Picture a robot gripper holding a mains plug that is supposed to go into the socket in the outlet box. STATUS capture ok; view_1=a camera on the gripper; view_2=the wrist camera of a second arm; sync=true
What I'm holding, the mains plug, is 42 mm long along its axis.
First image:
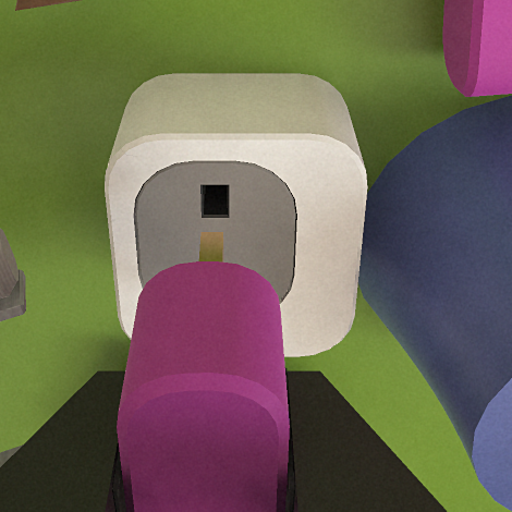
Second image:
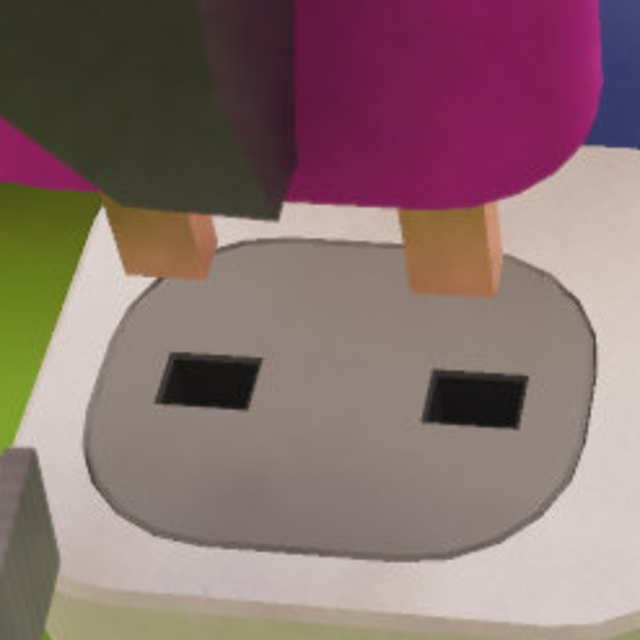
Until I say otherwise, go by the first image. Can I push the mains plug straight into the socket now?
Yes. It's lined up and straight, so slide it straight in.
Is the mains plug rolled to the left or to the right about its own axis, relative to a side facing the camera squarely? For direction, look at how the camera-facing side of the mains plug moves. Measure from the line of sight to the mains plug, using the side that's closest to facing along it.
Left
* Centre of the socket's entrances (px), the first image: (215, 245)
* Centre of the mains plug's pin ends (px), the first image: (213, 291)
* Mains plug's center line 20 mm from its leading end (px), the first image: (210, 375)
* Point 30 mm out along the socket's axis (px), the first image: (210, 357)
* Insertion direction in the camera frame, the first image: [0.00, -0.47, 0.88]
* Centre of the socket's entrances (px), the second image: (340, 389)
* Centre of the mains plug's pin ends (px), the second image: (314, 271)
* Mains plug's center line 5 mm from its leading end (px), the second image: (304, 224)
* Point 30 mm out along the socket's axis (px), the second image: (279, 110)
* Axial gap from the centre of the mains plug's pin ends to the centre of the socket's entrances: 14 mm
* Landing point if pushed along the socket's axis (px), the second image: (340, 390)
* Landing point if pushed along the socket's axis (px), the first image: (215, 245)
